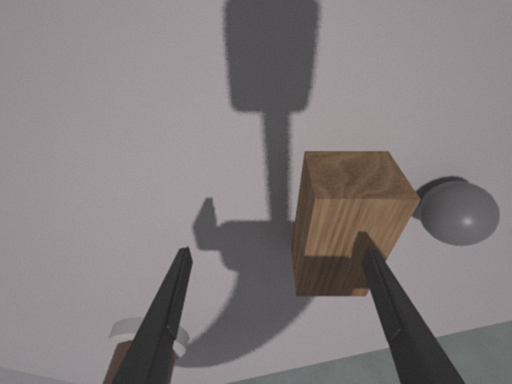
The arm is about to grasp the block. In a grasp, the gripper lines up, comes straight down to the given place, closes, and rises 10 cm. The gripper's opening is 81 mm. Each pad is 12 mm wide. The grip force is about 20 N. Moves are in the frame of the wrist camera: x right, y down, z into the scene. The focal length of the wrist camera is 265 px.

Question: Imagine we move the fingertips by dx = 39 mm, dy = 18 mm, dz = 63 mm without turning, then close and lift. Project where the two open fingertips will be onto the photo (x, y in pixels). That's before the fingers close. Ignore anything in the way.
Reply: (268, 259) and (383, 260)

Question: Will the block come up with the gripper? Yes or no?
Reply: Yes
